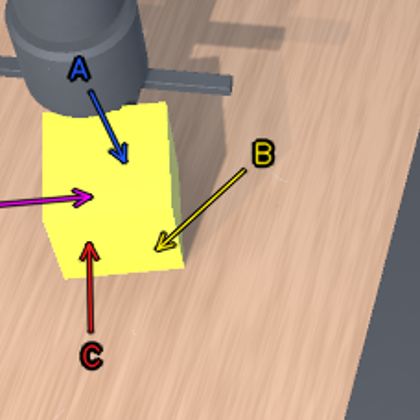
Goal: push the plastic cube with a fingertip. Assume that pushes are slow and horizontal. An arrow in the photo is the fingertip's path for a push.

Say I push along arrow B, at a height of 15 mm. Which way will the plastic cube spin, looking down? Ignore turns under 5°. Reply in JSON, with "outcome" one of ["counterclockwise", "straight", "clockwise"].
{"outcome": "clockwise"}
